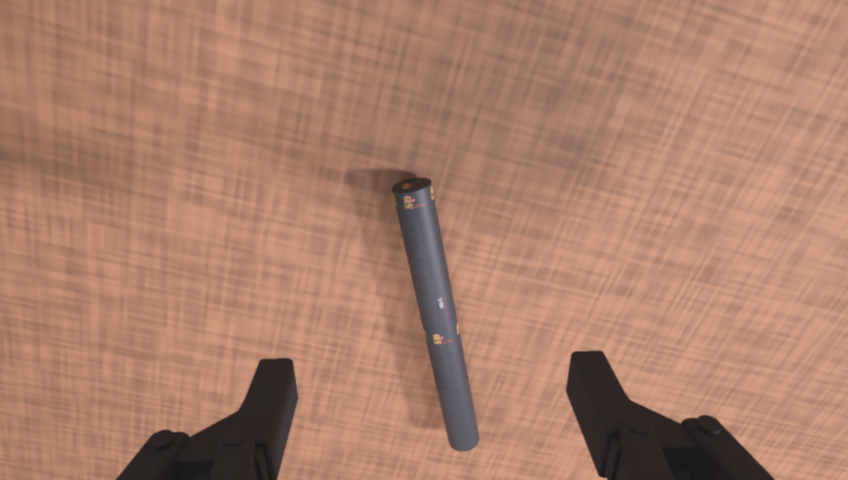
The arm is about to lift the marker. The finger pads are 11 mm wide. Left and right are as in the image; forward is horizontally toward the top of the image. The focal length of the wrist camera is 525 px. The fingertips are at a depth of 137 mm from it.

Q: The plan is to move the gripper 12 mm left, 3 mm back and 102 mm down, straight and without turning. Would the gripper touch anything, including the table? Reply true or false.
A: true

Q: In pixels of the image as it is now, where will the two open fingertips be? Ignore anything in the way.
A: (313, 226) and (475, 223)

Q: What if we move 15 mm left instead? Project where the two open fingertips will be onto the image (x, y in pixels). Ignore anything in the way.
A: (239, 380) and (512, 373)

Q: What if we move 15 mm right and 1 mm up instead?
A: (355, 381) and (627, 374)
